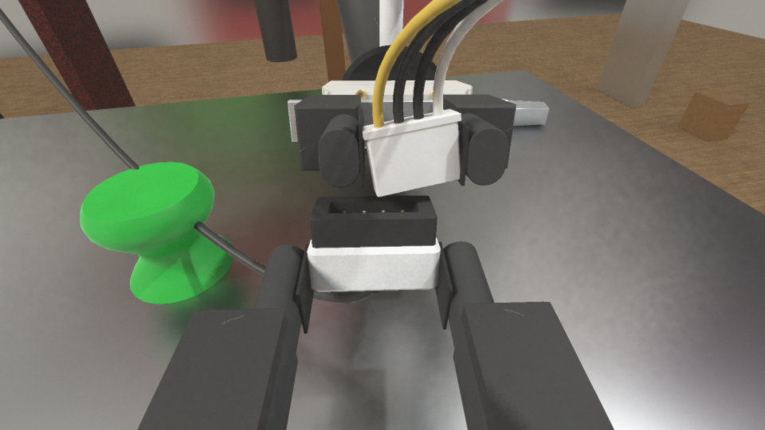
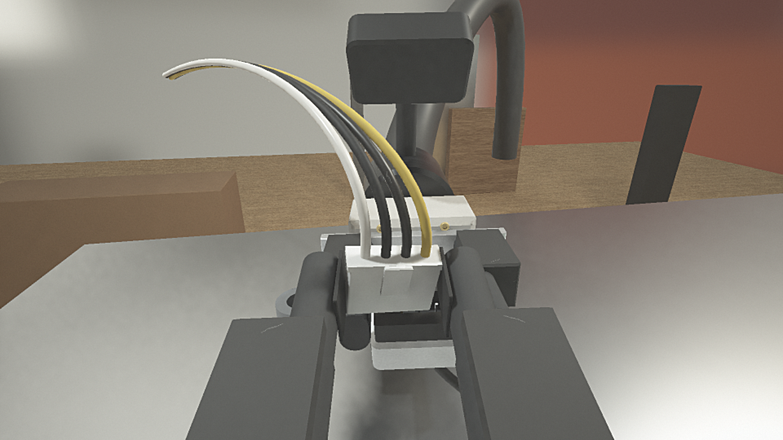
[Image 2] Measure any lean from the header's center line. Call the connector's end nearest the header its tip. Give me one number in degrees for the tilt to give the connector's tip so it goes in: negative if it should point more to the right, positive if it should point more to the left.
-9°

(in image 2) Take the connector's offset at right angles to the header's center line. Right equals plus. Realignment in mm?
14 mm

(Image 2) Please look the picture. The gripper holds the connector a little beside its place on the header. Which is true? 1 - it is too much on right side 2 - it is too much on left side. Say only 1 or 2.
2

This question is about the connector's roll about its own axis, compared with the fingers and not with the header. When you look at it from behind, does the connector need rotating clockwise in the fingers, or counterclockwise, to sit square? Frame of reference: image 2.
clockwise

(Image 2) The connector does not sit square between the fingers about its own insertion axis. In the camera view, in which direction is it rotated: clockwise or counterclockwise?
Counterclockwise

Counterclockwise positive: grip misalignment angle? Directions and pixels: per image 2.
+9°

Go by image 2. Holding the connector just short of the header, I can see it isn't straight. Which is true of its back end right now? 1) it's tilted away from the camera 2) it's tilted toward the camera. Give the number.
1

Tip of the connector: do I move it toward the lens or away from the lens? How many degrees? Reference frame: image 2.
Away from the lens, 2°

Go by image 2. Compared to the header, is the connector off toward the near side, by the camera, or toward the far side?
Toward the near side, 5 mm.

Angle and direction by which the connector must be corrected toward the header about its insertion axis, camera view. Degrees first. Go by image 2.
9° clockwise
